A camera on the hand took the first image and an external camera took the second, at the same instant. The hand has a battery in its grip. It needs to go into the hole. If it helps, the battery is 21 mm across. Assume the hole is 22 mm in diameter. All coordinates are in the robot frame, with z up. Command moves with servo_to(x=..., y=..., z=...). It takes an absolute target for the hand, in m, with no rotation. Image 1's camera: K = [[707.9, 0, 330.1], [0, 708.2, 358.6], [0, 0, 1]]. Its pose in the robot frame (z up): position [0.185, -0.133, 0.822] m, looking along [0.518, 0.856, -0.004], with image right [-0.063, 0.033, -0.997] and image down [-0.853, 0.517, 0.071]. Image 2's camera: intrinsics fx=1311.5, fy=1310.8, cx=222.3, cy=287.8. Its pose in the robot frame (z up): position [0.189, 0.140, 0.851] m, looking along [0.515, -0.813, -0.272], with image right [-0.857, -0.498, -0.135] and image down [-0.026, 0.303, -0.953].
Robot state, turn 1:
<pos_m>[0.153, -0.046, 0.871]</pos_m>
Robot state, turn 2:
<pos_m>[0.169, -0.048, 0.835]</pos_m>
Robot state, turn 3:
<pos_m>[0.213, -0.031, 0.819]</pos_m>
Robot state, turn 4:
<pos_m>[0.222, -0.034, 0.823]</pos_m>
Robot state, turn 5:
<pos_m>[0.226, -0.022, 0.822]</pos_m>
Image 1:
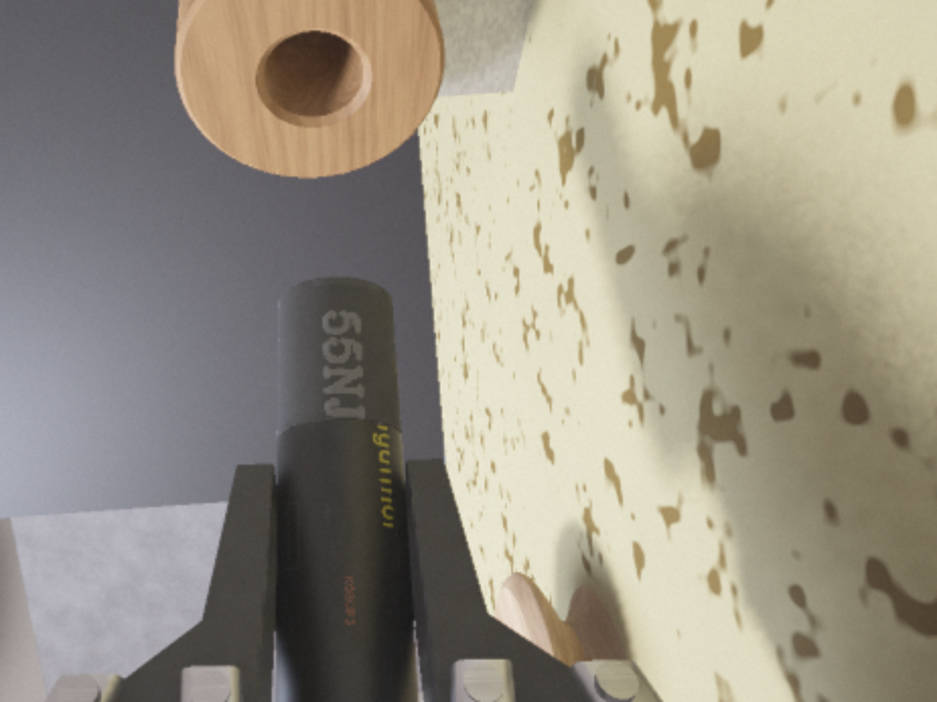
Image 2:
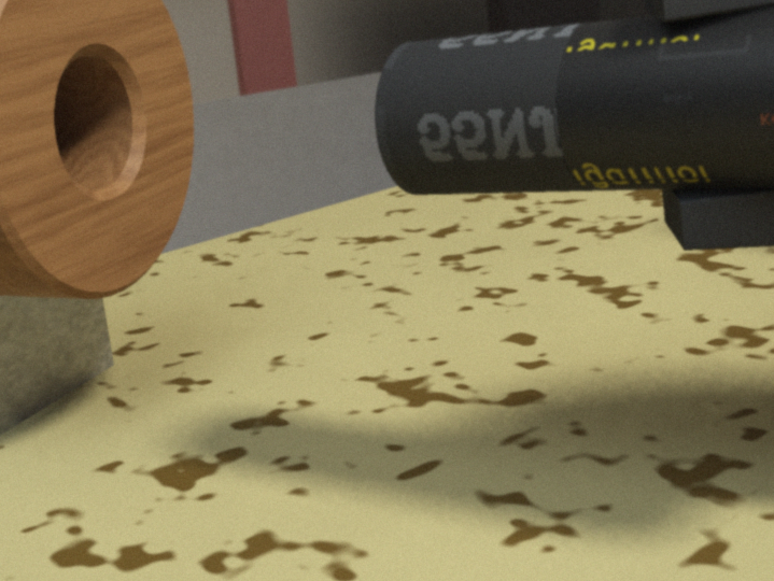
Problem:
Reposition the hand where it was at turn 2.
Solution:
servo_to(x=0.169, y=-0.048, z=0.835)
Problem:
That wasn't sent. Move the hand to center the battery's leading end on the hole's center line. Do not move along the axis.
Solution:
servo_to(x=0.226, y=-0.027, z=0.823)
